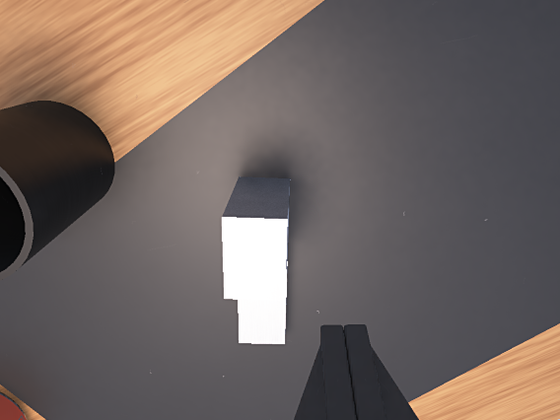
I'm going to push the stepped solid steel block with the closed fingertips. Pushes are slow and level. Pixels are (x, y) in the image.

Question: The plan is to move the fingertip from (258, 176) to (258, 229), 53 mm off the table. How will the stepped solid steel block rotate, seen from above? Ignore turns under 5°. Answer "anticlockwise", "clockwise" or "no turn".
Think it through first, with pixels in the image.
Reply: In the image, it goes mostly down.
The center of mass is at (260, 250). Projected to the push's height, it's at (257, 270).
The push's line passes through the center of mass.
Pushing down, through the center of mass, slides it with almost no turn.
Answer: no turn
